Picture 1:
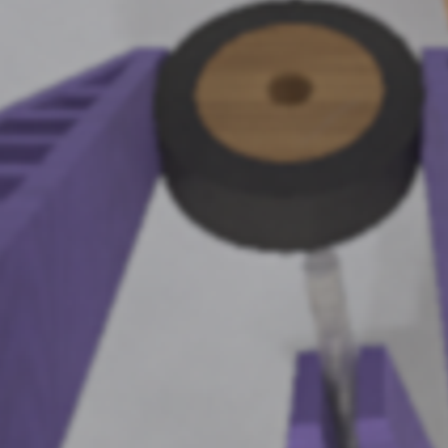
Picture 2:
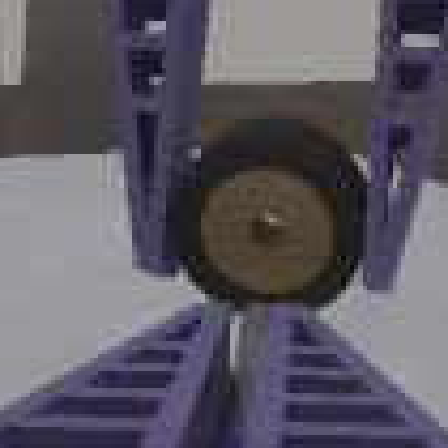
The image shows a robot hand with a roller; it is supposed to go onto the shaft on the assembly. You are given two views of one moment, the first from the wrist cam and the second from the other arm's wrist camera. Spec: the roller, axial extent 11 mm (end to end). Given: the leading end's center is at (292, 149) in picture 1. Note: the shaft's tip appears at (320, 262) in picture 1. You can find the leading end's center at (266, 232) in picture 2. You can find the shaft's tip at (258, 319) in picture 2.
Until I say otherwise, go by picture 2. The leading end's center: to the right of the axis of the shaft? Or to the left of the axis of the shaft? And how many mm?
left, 0.7 mm

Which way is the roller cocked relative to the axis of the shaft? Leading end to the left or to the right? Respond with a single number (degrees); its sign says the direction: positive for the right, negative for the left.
-5.9

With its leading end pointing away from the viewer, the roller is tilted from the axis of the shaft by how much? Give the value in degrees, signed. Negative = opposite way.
5.7

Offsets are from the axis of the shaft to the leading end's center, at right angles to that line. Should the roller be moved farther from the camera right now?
Yes
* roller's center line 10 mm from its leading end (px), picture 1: (290, 94)
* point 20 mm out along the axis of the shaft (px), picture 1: (301, 158)
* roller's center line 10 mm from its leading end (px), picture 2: (275, 210)
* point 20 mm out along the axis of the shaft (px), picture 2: (264, 273)
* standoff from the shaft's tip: 26.2 mm
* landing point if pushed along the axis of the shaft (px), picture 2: (258, 288)
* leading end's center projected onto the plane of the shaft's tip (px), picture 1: (319, 290)
